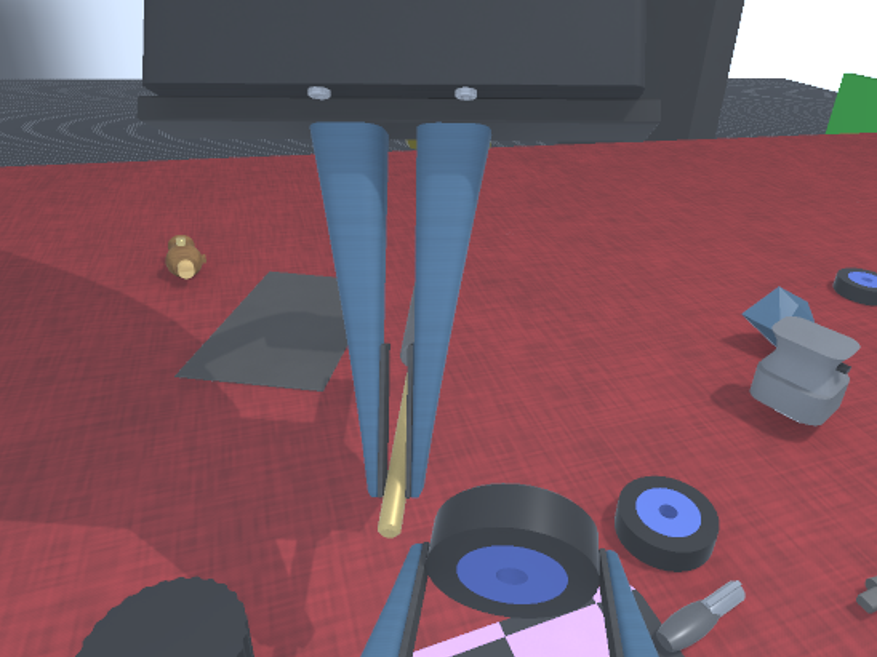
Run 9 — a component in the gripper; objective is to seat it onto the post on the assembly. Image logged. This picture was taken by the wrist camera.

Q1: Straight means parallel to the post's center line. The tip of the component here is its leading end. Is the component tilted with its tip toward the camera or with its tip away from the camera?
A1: It's tilted 2° with its tip away from the camera.
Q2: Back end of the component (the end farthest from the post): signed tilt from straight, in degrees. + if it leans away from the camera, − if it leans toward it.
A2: -2°
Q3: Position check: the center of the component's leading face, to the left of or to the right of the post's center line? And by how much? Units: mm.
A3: Right, 28.4 mm
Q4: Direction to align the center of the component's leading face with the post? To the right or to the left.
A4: Left
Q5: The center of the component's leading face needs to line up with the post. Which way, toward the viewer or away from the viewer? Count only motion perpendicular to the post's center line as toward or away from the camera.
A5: Away
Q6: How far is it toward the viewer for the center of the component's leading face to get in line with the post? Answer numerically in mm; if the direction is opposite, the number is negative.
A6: -15.2
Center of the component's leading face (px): (516, 530)
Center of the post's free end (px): (388, 533)
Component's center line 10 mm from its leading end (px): (511, 575)
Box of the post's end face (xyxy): [380, 529, 396, 537]
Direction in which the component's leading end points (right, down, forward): [0.10, -0.61, 0.78]
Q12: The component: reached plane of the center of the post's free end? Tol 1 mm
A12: No
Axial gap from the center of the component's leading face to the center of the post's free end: 5.2 mm
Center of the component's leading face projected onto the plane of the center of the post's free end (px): (516, 508)
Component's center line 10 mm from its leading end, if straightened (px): (515, 576)
